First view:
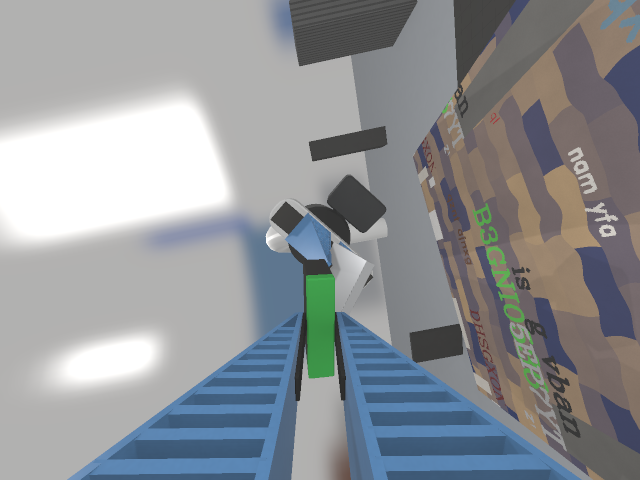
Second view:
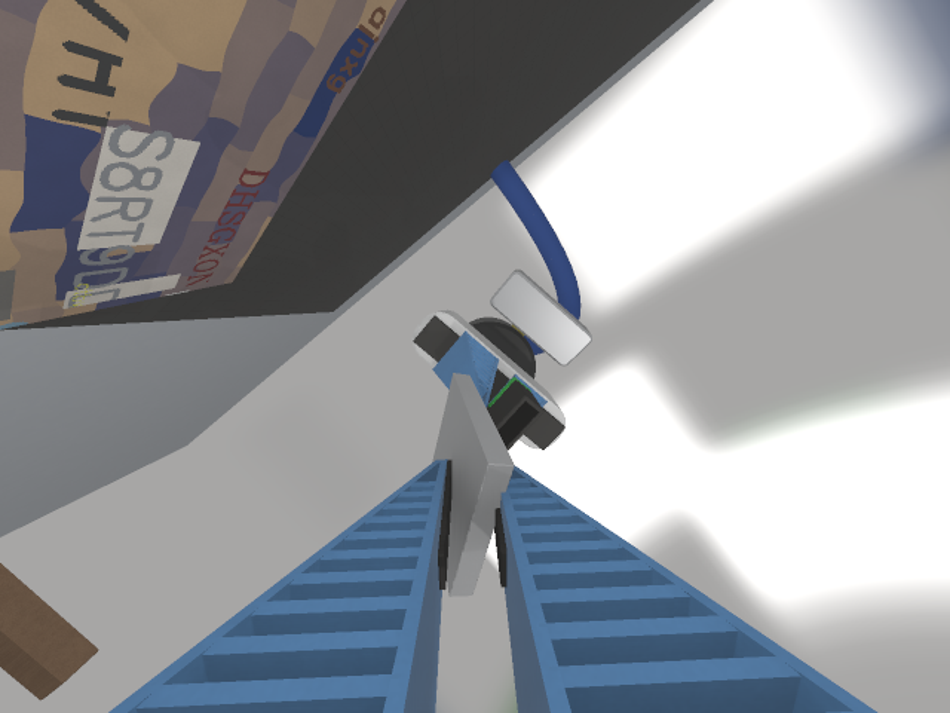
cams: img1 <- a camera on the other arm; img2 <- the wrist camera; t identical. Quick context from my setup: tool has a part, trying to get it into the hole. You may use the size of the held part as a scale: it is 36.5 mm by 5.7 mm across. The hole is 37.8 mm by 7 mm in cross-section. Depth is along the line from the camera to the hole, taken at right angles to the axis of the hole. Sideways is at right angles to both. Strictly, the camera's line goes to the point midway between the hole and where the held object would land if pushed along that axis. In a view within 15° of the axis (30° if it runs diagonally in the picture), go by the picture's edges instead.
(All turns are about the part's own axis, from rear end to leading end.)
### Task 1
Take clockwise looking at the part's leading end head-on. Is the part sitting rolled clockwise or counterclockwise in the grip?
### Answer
Counterclockwise

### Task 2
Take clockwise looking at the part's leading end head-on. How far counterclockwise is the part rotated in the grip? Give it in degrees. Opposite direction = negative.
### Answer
15

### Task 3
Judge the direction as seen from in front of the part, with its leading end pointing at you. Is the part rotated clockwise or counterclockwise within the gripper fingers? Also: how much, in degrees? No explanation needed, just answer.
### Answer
Counterclockwise, 15 degrees

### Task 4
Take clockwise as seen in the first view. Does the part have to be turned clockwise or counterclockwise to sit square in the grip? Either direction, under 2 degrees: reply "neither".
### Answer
Clockwise
